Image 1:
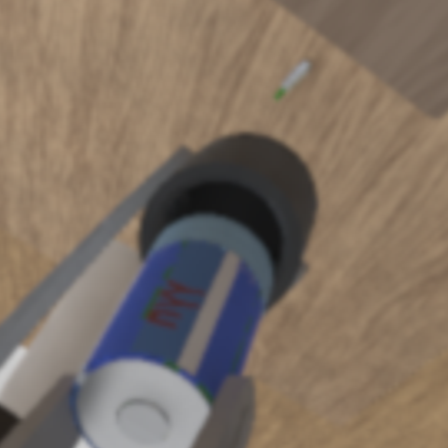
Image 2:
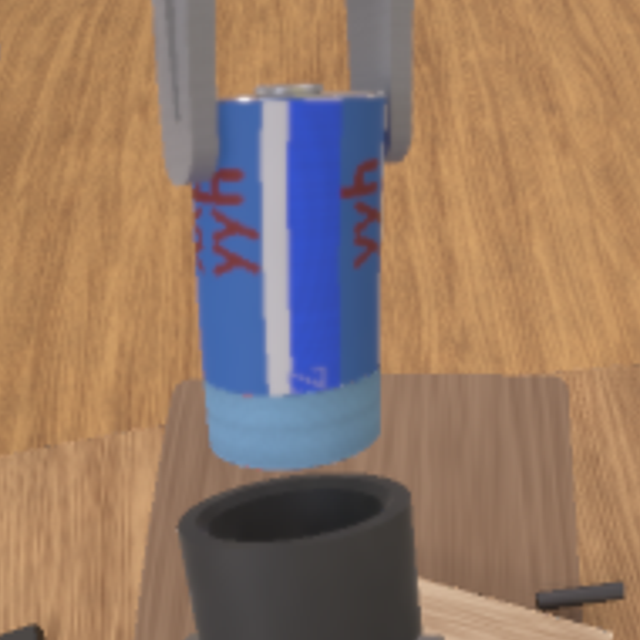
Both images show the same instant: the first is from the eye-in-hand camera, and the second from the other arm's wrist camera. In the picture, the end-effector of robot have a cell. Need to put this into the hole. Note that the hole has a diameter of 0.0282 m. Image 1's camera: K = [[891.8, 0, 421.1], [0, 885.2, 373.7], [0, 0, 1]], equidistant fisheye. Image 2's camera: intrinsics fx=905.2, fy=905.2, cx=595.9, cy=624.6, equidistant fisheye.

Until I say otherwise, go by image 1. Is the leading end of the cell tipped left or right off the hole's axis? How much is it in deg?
right, 3°
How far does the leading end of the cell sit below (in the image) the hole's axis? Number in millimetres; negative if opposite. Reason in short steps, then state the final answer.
Leading end at [211, 271], hole at [219, 244]
Gap along the axis ≈ 11.7 mm
Pushed straight in, it lands at [221, 254]
Its miss has a component of 10.0 px toward the bottom of the picture
Scale that way ≈ 4.34 px/mm
Offset = 10.0 / 4.34 = 2.3 mm
Answer: 2.3
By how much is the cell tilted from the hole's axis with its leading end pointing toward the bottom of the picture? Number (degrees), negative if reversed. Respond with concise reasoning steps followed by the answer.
Leading end at [211, 271]
50 mm back along its center line: [144, 419]
If it were straight, that would be at [151, 372]
The difference has a component of 50.4 px toward the bottom of the picture
At about 5.67 px/mm, that's 50.4 / 5.67 = 8.9 mm
Its tail end leans asin(8.9 / 50) = 10° that way, so its leading end points toward the top of the picture
Answer: -10
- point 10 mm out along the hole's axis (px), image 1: [210, 258]
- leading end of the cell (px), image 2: [295, 434]
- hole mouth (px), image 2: [293, 506]
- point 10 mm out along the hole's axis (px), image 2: [286, 444]
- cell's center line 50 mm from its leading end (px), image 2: [288, 94]
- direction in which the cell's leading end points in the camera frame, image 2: [-0.10, 0.82, 0.57]
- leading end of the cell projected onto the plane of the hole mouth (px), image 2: [303, 508]
